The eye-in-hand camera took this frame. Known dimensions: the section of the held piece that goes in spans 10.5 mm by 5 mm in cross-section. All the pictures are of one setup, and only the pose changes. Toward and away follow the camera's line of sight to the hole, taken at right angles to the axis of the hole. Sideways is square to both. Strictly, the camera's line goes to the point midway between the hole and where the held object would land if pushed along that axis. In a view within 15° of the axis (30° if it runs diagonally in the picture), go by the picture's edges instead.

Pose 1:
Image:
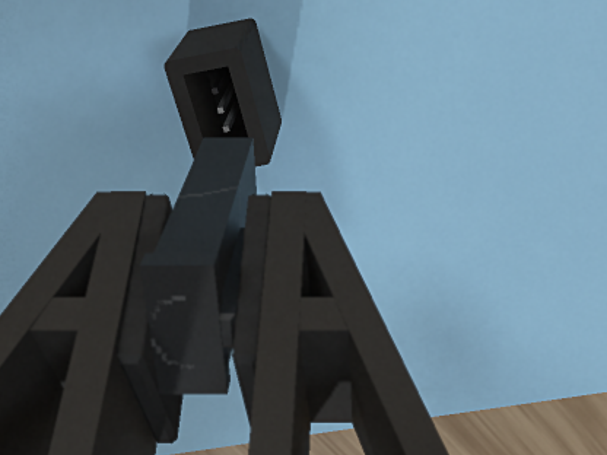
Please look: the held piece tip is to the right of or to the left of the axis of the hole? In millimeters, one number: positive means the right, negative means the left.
4.4

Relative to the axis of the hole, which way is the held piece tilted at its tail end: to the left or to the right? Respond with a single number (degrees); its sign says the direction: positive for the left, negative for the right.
-1
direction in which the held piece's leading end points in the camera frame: [0.00, -0.52, 0.85]

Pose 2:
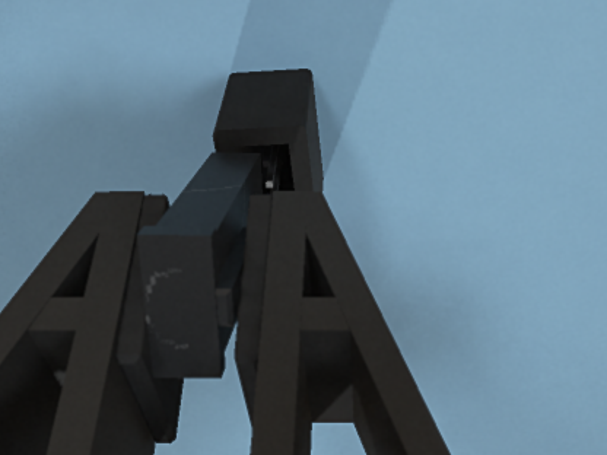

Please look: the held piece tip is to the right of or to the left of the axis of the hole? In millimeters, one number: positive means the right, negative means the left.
-2.8

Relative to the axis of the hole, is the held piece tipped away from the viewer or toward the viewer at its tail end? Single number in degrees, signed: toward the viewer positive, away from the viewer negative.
14

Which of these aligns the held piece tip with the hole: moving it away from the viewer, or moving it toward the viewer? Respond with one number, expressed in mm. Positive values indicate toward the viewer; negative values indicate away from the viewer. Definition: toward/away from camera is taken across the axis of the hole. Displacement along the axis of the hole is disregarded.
0.9

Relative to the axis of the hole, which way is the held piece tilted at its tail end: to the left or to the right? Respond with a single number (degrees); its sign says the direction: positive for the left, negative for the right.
5
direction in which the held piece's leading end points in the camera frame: [0.03, -0.40, 0.92]
